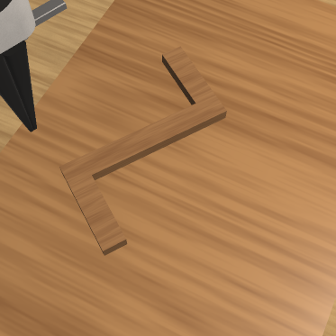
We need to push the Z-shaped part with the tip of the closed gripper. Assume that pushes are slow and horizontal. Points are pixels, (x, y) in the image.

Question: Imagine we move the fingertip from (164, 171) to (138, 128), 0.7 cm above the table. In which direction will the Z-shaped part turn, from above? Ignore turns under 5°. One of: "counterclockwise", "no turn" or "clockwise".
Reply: no turn
